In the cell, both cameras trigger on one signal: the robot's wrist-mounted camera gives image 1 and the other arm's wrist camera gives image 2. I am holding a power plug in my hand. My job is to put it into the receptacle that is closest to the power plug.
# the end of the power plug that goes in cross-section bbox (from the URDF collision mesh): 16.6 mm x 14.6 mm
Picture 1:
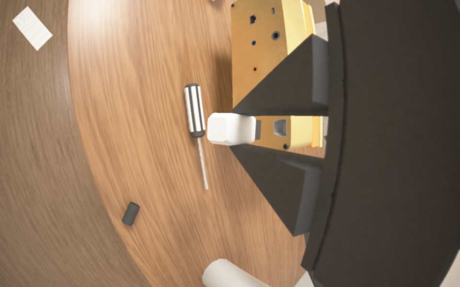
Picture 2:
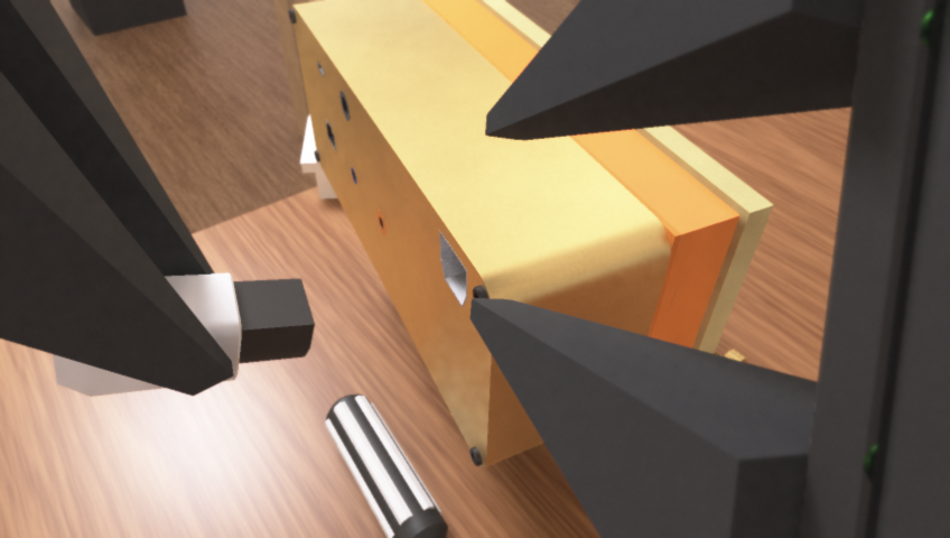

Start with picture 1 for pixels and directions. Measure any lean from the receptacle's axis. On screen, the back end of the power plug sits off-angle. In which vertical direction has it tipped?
Up

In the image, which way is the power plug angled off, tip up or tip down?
Tip down

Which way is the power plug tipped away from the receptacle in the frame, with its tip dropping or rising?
dropping

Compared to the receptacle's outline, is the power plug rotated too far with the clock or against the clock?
with

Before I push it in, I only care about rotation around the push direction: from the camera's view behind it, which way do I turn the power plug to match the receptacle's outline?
Counterclockwise

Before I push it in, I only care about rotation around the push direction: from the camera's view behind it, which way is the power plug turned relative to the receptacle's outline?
Clockwise

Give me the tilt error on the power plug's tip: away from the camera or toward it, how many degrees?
Away from the camera, 16°

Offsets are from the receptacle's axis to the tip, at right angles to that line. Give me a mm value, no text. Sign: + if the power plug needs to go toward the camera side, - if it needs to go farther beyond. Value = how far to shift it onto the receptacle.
0.7

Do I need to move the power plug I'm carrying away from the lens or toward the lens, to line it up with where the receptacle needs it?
I need to move it toward the lens.
